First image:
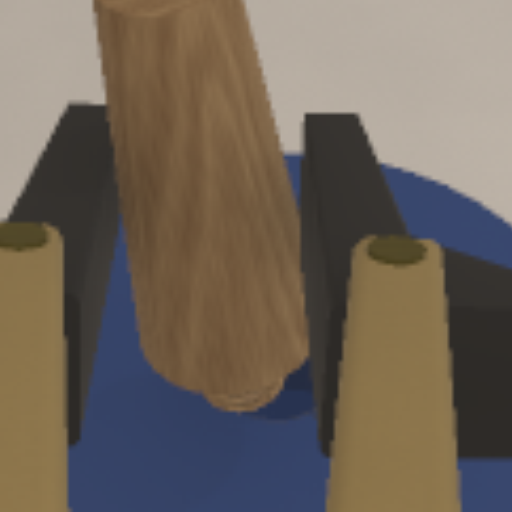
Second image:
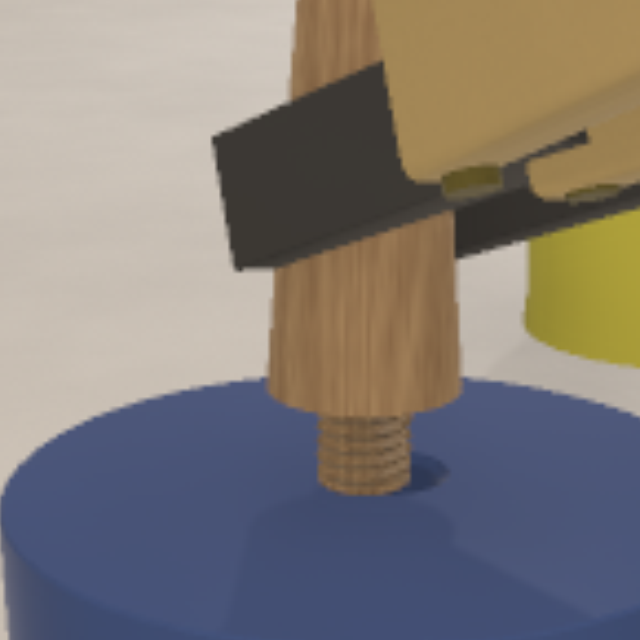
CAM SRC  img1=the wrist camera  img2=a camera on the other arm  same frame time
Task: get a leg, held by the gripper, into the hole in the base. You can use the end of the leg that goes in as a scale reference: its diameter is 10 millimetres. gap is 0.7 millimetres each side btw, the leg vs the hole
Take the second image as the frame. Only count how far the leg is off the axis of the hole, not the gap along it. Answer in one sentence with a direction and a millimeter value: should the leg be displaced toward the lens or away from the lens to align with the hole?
It should be displaced 4 mm away from the lens.
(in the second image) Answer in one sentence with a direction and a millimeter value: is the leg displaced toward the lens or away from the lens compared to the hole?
It is displaced 4 mm toward the lens.
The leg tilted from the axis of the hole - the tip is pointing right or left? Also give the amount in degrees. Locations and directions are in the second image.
0°
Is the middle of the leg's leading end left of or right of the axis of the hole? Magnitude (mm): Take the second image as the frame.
left, 2 mm
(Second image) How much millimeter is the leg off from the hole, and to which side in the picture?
2 mm to the left
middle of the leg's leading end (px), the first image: (242, 380)
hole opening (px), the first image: (280, 374)
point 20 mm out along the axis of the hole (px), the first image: (260, 257)
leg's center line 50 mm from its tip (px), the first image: (176, 45)
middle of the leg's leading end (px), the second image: (363, 479)
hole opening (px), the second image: (386, 471)
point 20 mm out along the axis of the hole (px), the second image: (388, 290)
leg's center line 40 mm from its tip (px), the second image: (367, 101)
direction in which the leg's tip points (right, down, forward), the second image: [-0.03, 0.92, 0.39]
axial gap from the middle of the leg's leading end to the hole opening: 0 mm
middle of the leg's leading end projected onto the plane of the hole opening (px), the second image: (363, 483)
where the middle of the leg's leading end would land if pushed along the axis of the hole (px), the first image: (242, 382)
